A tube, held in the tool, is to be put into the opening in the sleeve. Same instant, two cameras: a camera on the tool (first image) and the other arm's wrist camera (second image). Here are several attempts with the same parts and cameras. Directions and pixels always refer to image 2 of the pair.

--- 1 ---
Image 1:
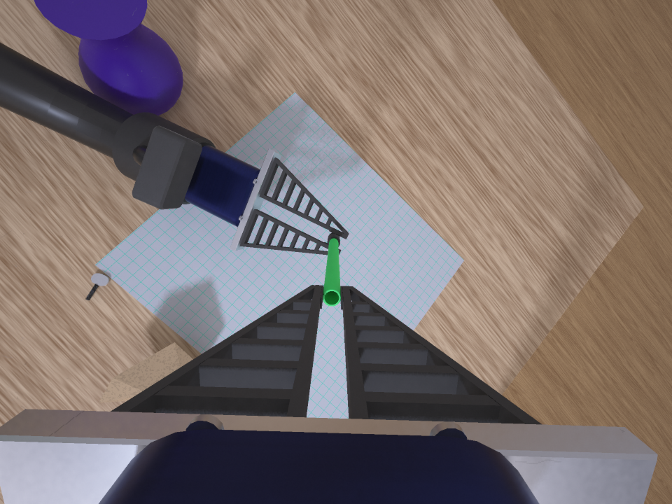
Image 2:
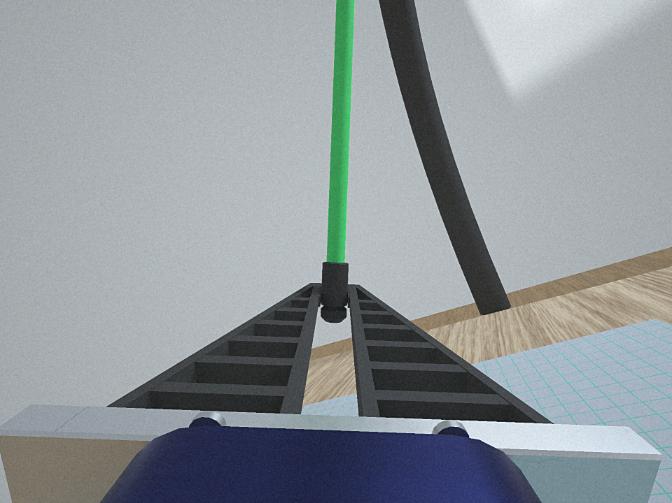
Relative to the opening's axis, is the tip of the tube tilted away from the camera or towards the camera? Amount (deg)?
0 degrees
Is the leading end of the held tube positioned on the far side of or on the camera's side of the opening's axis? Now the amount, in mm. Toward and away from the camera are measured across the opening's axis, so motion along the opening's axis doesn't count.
0.0 mm

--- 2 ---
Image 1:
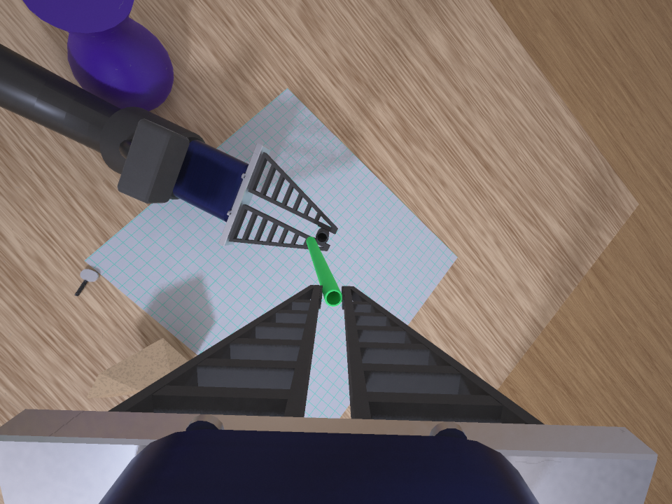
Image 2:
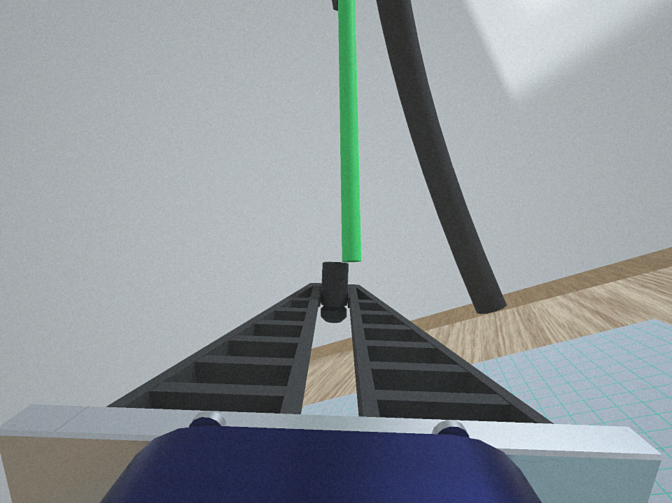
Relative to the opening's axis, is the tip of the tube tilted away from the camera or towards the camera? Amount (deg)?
towards, 8 degrees
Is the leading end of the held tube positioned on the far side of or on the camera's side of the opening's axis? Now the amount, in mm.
camera's side, 7.1 mm

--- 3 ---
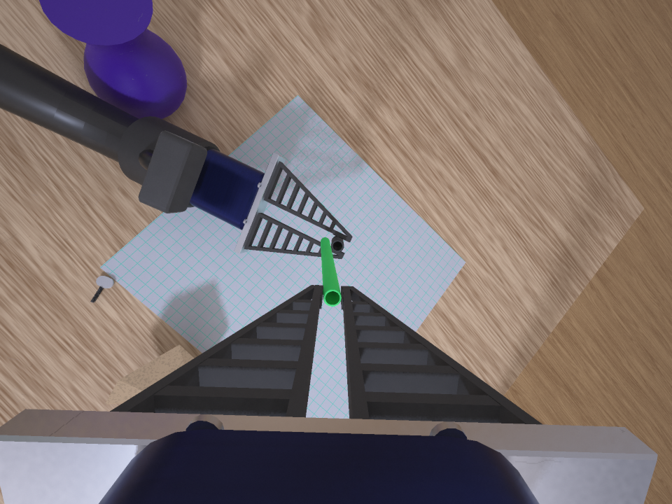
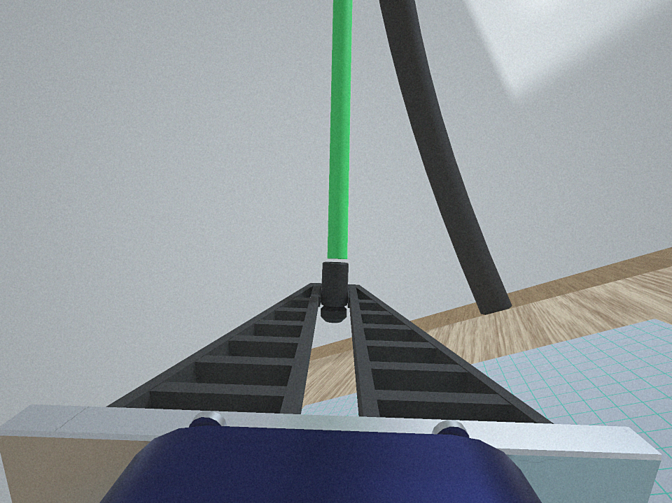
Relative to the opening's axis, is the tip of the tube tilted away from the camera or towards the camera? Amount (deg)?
towards, 3 degrees
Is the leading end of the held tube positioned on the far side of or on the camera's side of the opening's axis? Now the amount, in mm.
camera's side, 11.0 mm

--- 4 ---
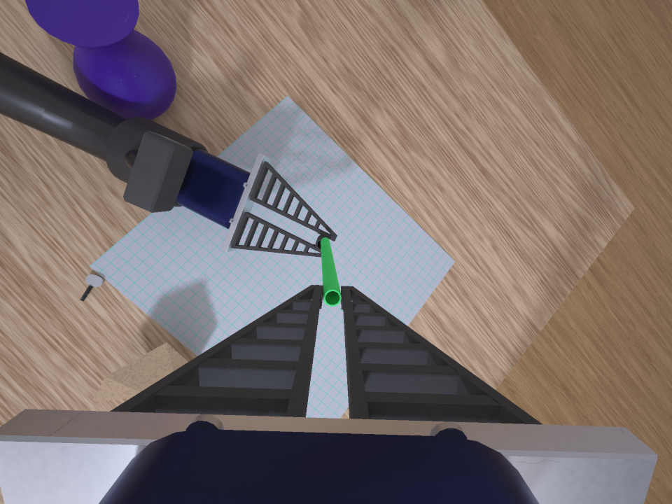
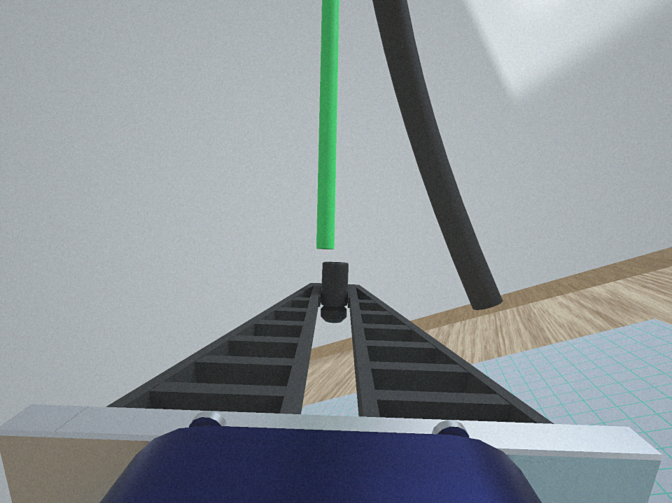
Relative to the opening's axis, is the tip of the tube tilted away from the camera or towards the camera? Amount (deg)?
towards, 3 degrees
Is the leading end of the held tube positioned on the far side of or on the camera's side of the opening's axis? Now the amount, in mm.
far side, 1.5 mm

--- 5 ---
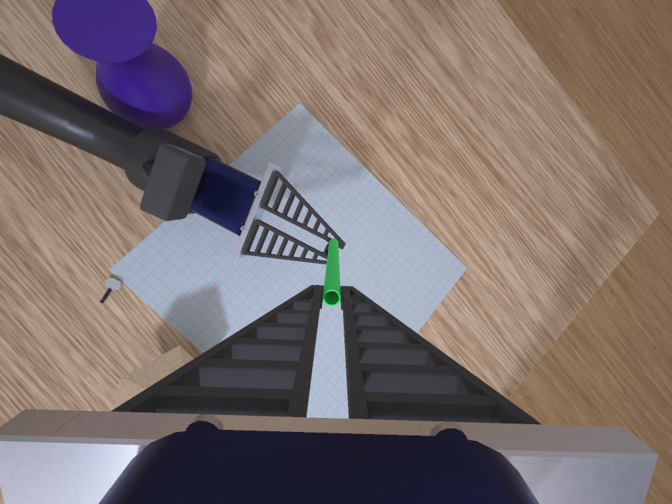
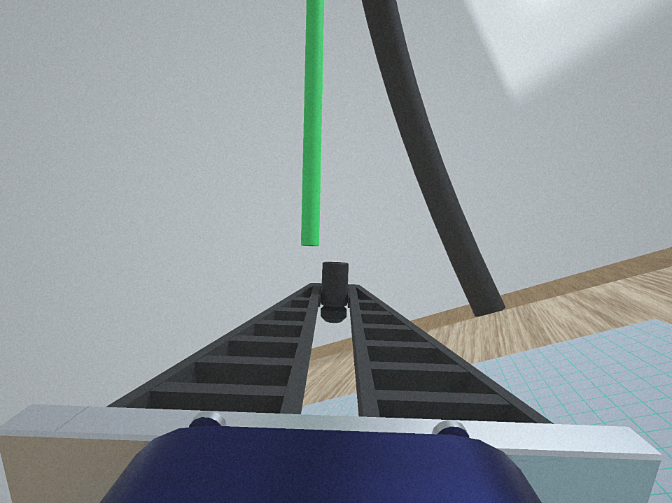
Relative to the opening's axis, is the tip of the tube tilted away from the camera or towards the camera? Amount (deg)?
towards, 3 degrees
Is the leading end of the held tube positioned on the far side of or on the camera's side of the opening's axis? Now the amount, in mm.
camera's side, 0.4 mm
